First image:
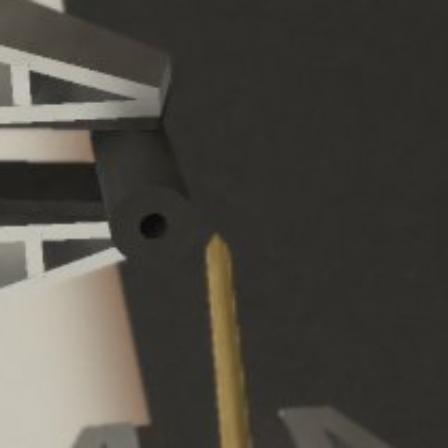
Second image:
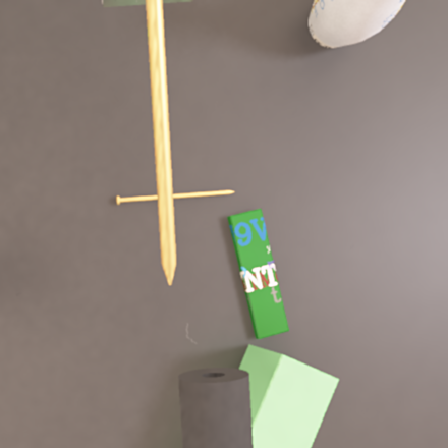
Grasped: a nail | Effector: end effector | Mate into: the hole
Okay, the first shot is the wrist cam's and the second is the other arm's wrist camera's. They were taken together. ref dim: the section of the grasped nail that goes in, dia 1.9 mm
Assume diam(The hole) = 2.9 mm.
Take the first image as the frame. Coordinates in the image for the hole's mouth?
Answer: (153, 226)

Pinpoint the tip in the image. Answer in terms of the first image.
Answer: (216, 235)

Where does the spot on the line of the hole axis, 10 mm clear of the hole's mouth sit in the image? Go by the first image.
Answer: (167, 274)

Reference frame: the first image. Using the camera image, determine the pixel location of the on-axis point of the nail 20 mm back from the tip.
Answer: (227, 357)

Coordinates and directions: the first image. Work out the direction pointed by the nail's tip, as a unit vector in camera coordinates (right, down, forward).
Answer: [0.10, -0.33, 0.94]

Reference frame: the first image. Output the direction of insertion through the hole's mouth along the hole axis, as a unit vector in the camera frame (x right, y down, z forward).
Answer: [-0.03, -0.33, 0.94]

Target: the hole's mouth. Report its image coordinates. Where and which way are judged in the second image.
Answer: (213, 374)

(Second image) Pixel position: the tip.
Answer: (170, 284)

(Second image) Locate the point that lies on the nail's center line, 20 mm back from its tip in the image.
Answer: (161, 125)

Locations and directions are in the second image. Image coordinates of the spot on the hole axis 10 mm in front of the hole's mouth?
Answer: (208, 295)

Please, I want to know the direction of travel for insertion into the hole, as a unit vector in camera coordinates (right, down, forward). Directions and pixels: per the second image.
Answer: [0.07, 0.99, 0.09]

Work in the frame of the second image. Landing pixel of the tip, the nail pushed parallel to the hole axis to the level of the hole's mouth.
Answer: (175, 370)

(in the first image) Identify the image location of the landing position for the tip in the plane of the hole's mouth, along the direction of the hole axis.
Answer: (195, 184)

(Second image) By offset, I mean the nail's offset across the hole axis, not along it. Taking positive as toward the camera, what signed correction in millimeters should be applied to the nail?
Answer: +4 mm

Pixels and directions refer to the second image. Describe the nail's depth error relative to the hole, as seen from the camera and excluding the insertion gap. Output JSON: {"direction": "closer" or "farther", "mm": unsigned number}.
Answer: {"direction": "farther", "mm": 4}

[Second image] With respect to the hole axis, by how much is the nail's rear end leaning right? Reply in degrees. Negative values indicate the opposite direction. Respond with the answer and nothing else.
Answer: 0.8

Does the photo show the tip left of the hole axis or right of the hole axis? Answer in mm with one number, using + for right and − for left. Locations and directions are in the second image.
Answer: -5

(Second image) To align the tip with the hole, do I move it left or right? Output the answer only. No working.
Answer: right

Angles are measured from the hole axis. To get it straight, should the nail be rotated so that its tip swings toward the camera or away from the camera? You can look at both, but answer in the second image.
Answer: Toward the camera

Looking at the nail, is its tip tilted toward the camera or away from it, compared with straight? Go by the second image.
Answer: away
